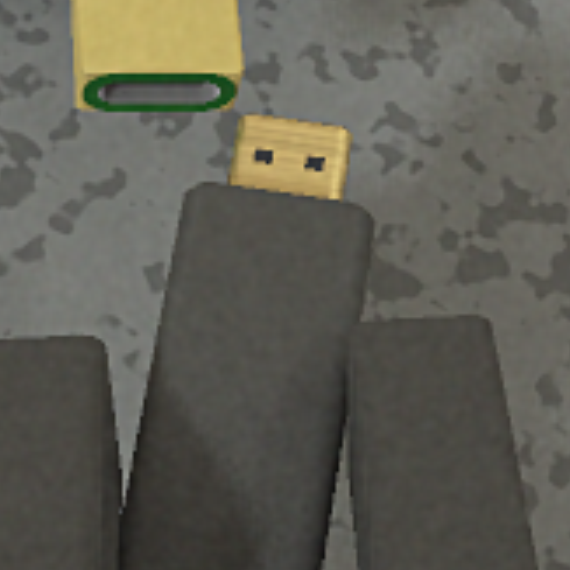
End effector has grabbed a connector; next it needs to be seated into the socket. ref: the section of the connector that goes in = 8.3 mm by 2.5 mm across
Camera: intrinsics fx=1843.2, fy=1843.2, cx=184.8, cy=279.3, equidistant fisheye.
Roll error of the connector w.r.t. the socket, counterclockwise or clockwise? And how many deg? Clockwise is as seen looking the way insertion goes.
counterclockwise, 9 degrees
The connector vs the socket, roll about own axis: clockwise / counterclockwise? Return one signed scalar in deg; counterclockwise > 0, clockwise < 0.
9
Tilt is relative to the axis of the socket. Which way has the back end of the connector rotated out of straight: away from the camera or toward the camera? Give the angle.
Away from the camera, 3°
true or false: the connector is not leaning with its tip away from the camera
true
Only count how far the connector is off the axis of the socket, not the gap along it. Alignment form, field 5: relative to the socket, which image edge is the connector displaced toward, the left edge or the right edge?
Right edge
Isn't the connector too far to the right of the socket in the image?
Yes
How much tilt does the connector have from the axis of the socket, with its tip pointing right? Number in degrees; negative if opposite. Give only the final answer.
14
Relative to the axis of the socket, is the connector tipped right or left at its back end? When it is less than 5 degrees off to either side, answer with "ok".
left
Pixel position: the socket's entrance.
(159, 92)
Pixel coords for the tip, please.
(296, 125)
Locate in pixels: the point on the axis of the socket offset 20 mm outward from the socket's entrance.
(177, 347)
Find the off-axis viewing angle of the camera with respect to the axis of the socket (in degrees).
59 degrees
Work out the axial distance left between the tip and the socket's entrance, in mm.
3 mm
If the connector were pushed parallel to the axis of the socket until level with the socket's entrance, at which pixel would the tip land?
(291, 84)
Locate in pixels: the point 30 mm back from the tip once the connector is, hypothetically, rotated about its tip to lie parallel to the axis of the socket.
(338, 527)
